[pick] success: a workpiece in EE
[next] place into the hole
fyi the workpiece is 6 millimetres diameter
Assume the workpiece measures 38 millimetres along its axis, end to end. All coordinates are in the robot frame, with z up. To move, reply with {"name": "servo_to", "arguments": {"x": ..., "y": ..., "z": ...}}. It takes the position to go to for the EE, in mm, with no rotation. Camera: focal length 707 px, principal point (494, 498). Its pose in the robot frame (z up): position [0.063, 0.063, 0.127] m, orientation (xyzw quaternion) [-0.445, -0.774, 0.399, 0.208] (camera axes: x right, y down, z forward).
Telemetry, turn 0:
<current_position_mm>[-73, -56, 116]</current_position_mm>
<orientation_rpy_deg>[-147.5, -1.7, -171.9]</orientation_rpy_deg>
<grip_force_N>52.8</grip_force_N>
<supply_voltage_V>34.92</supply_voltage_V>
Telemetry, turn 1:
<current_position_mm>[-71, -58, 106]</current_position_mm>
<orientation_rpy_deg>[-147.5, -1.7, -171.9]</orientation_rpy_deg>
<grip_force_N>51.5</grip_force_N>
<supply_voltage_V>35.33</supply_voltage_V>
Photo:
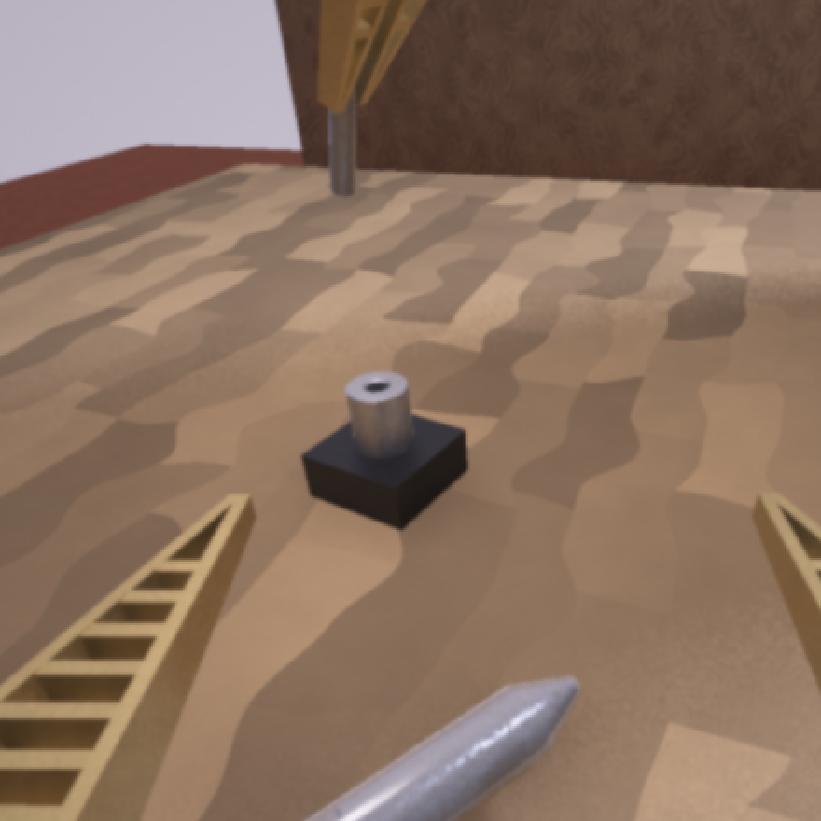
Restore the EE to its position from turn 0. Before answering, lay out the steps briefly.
Now at [-71, -58, 106]
Move by [-2, 2, 10]
x: -71 - 2 = -73
y: -58 + 2 = -56
z: 106 + 10 = 116
Answer: {"name": "servo_to", "arguments": {"x": -73, "y": -56, "z": 116}}
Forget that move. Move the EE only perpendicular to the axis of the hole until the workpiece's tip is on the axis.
{"name": "servo_to", "arguments": {"x": -71, "y": -57, "z": 106}}
